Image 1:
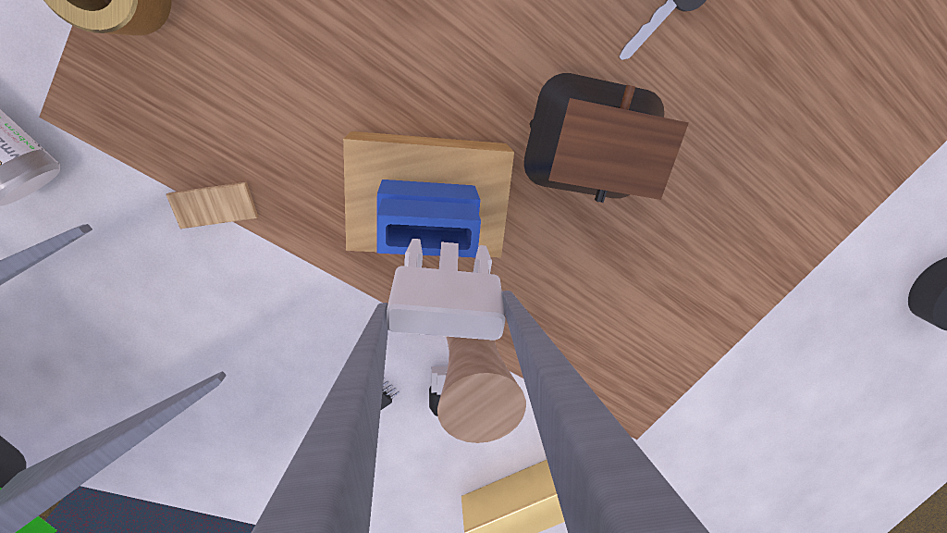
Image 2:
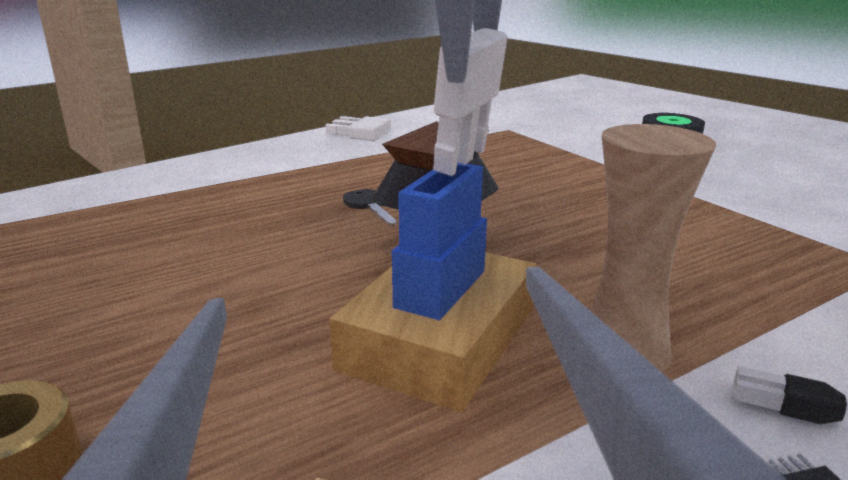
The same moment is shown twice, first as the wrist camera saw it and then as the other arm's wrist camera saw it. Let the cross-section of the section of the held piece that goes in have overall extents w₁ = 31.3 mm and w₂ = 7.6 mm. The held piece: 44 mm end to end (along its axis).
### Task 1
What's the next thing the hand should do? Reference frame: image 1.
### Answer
Tilt the held piece's back end 4° right and 7° to the near side, pivoting on its leading end. Move the held piece 7.2 mm left and 4.1 mm to the near side. Then push it straight in.

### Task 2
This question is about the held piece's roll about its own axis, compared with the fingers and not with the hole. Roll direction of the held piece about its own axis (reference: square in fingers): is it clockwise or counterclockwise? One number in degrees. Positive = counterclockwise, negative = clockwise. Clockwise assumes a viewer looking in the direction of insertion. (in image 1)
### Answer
-10
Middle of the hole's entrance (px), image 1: [428, 237]
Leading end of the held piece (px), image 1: [448, 250]
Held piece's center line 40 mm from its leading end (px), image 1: [446, 315]
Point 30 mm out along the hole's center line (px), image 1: [429, 270]
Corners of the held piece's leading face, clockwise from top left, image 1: [412, 238], [486, 245], [484, 262], [410, 256]
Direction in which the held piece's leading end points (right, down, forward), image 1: [-0.03, -0.52, 0.85]
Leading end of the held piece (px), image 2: [459, 159]
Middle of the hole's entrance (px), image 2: [443, 178]
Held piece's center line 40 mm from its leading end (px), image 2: [474, 51]
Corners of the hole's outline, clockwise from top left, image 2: [411, 190], [450, 163], [472, 167], [434, 194]
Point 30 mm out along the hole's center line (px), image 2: [444, 95]
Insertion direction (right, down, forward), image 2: [-0.01, 0.91, 0.42]
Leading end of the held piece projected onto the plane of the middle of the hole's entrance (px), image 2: [459, 173]
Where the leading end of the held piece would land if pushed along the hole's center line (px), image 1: [448, 245]
